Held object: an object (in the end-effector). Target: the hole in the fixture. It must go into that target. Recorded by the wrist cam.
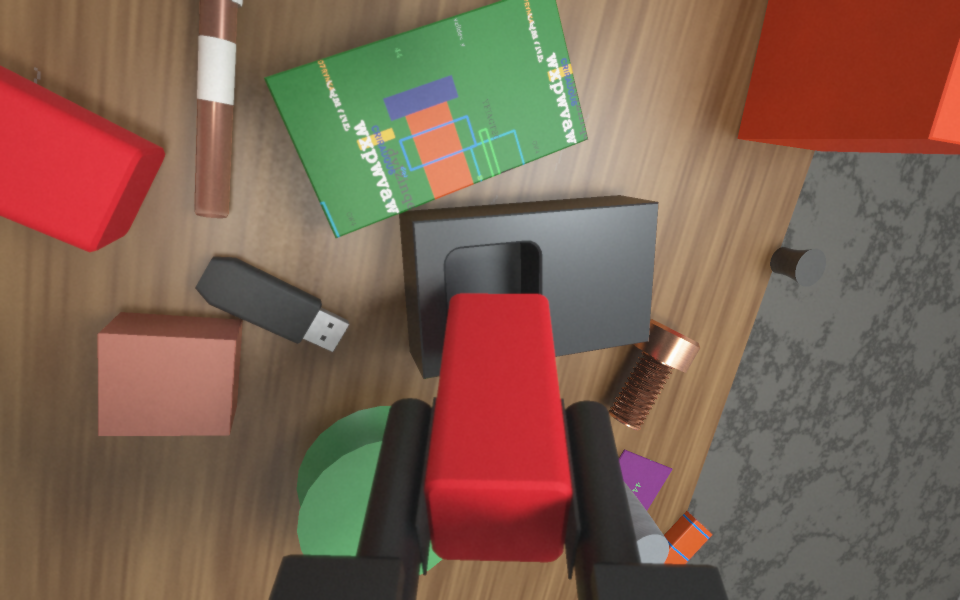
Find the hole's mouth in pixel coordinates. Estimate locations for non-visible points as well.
(495, 294)
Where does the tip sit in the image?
(498, 330)
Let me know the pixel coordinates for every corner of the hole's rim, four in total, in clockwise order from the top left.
(445, 250), (540, 241), (540, 332), (450, 346)
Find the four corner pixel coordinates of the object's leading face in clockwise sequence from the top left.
(453, 294), (545, 295), (540, 363), (456, 362)
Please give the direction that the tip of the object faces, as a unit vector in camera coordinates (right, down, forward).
[0.03, -0.59, 0.81]
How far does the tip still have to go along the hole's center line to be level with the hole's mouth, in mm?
13 mm
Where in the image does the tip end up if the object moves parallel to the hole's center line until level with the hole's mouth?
(486, 318)
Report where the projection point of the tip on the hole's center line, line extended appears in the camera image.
(508, 304)
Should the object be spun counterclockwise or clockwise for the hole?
Clockwise
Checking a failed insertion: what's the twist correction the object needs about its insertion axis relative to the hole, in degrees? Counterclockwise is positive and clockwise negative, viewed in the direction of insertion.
-1.7°
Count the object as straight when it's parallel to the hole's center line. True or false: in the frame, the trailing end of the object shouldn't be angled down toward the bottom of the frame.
True
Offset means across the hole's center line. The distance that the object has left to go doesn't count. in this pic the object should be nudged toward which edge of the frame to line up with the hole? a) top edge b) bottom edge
a
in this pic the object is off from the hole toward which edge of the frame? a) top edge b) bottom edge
b
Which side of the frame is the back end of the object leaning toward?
Left
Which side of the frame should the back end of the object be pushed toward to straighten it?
Right
